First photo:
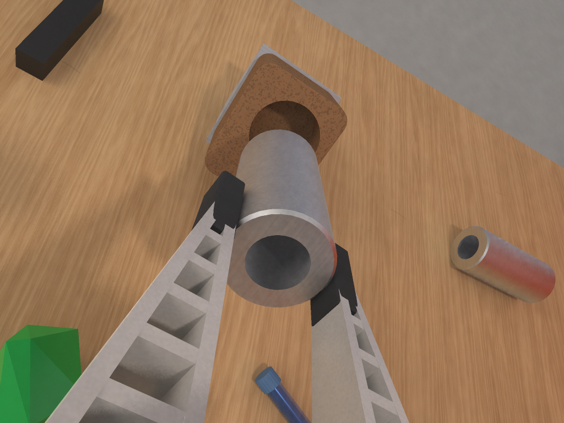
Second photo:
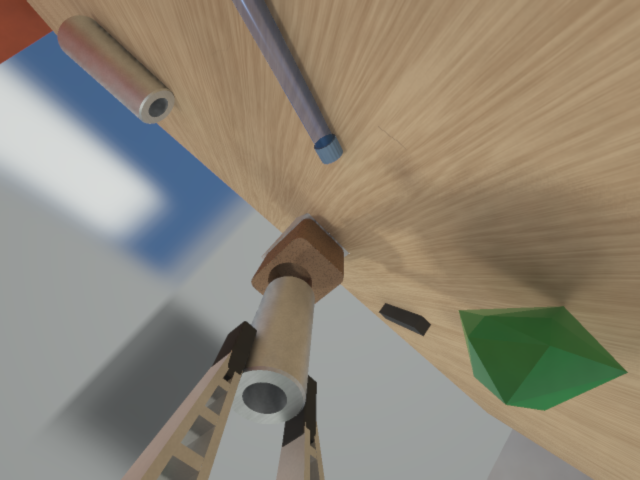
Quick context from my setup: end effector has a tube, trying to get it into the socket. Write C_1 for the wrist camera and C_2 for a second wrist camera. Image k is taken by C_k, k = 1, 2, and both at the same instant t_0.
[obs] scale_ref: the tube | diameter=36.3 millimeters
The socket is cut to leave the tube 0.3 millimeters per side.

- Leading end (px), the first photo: (278, 167)
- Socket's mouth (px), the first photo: (284, 136)
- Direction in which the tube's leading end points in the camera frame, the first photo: [0.00, -0.47, 0.88]
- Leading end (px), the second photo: (289, 298)
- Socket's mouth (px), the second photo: (290, 282)
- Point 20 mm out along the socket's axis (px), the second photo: (285, 296)
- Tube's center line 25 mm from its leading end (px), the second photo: (283, 321)
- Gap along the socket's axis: 29 mm
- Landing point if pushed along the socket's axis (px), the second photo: (296, 277)
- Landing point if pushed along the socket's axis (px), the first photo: (276, 148)
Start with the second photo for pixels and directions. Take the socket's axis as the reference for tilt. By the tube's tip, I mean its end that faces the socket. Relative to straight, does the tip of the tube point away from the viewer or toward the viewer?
away
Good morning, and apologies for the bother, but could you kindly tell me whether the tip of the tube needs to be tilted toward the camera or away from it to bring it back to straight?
Toward
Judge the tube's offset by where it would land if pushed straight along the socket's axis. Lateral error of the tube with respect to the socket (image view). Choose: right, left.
Right
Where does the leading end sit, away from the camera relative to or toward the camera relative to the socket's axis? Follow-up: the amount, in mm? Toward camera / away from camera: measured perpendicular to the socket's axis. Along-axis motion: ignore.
7 mm toward
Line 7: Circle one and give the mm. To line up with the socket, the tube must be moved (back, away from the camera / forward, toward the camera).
Back, away from the camera, 7 mm
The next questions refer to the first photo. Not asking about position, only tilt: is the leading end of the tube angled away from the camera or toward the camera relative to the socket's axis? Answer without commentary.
Toward
